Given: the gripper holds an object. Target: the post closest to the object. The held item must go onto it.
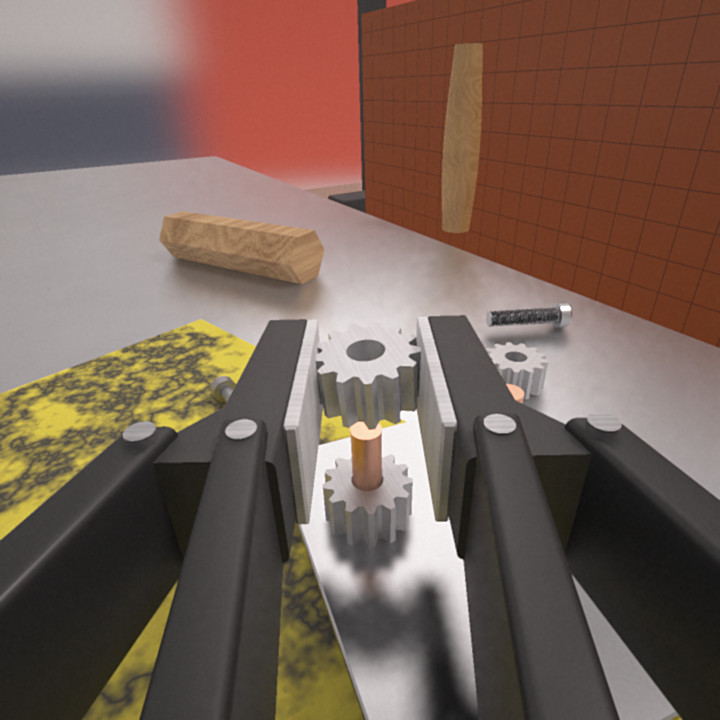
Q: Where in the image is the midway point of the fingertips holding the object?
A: x=368, y=359

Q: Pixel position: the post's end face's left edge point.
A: x=350, y=429

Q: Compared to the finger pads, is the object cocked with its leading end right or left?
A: right

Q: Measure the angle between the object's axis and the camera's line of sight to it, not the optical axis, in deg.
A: 51°

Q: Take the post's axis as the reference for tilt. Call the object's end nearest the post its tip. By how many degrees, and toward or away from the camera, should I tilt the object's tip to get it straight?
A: 5 degrees, toward the camera.

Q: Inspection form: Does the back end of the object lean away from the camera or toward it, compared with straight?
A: The back end leans 5° toward the camera.

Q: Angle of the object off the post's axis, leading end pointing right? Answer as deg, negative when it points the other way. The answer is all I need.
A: 3

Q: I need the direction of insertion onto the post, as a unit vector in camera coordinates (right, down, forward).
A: [0.03, 0.87, 0.50]

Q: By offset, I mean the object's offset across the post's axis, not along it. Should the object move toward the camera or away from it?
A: away

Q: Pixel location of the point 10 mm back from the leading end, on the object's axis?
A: x=366, y=358

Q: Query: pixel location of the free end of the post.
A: x=366, y=429

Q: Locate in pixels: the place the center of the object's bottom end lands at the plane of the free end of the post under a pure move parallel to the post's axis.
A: x=370, y=436

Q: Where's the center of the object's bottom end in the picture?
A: x=369, y=394

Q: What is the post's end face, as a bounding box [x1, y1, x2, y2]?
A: [350, 419, 381, 439]

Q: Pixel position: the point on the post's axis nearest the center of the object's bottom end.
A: x=364, y=387
